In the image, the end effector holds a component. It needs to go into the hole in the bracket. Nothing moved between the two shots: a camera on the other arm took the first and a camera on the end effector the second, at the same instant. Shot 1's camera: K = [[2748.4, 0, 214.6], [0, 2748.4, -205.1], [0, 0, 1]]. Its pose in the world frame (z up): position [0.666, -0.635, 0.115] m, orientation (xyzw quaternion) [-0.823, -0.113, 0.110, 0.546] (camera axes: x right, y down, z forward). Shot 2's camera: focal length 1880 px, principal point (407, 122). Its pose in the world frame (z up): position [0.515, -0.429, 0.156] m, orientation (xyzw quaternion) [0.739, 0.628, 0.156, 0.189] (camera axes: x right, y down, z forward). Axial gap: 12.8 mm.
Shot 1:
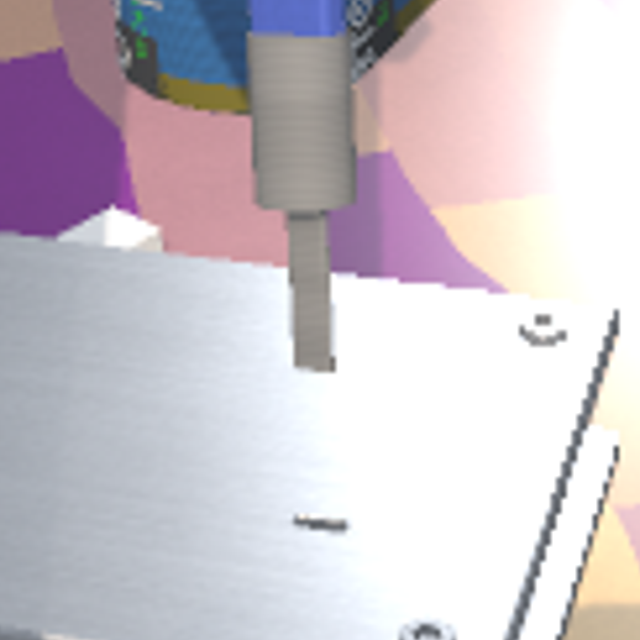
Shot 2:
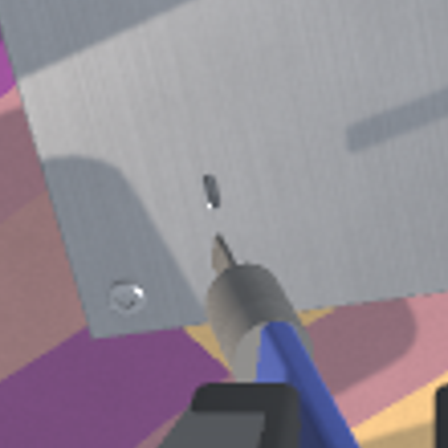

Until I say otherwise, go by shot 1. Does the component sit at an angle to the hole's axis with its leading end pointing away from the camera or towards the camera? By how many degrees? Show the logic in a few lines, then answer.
If it were straight, the component would be seen about 56° from end-on
It's seen about 75° from end-on
Its tail end leans 75 - 56 = 19° away from the camera, so its leading end points towards the camera
Answer: 19 degrees towards
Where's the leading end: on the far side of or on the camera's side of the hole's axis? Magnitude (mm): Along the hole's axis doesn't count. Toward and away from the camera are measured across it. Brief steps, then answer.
Shot 1: leading end at (314, 369), hole at (320, 523)
Shot 2: leading end at (216, 249), hole at (211, 192)
Let g be the gap along the axis, d the offset away from shot 1's camera, and s the offset to the right in shot 1
s ≈ 0.1 mm
In shot 1 it looks 11.3 mm out along the axis: 0.8 g + 0.61 d = 11.3
In shot 2 it looks 5.6 mm out along the axis: 0.52 g - 0.54 d + 0.66 s = 5.6
Solving: g = 12.7 mm, d = 1.9 mm
Answer: 1.9 mm to the far side
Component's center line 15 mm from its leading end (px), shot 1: (305, 175)
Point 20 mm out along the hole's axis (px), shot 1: (309, 302)
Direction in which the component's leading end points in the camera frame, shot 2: [-0.29, -0.32, 0.90]
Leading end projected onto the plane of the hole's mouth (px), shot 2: (227, 186)
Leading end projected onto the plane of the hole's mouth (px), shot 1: (321, 508)
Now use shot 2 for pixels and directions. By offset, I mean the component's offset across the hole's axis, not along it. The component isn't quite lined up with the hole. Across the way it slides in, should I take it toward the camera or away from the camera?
away
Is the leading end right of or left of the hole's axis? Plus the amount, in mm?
1.6 mm right
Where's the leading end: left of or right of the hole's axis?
Right
